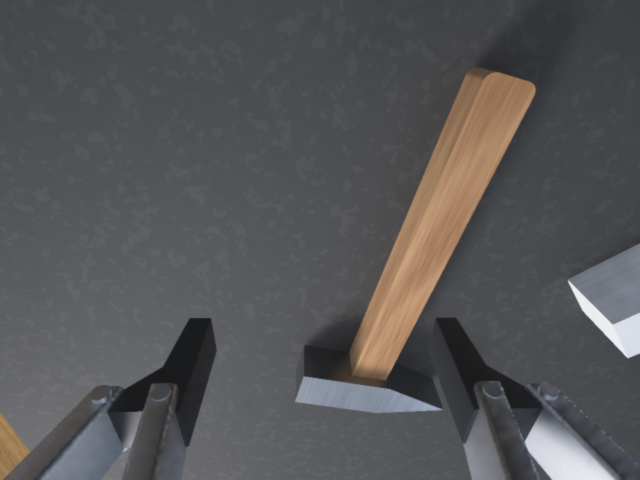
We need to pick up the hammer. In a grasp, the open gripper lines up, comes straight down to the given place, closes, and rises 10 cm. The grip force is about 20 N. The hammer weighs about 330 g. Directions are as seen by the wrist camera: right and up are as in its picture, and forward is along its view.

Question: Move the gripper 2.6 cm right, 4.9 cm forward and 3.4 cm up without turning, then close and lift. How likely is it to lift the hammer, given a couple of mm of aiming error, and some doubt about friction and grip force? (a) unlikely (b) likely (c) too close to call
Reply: c
